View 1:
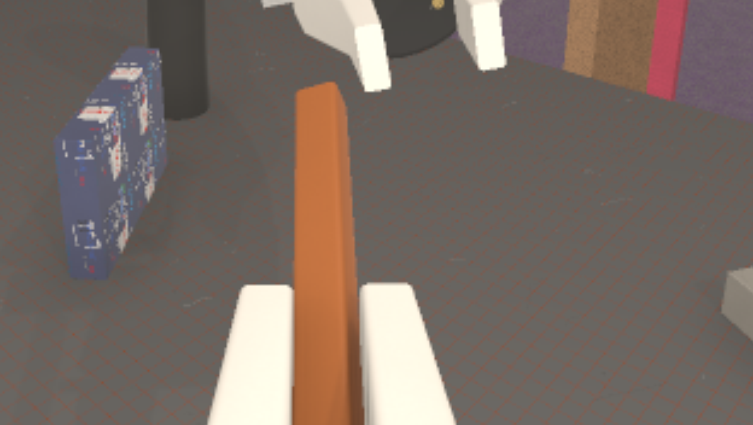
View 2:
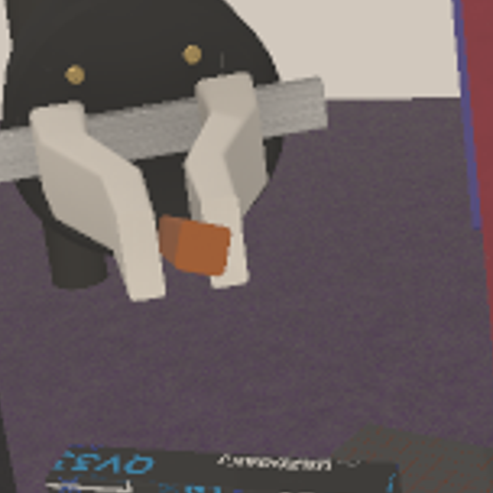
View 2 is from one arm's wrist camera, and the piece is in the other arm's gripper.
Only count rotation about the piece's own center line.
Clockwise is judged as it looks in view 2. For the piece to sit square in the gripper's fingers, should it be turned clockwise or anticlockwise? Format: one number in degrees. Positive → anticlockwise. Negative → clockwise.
19

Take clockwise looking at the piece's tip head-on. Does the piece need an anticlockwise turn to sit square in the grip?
Yes
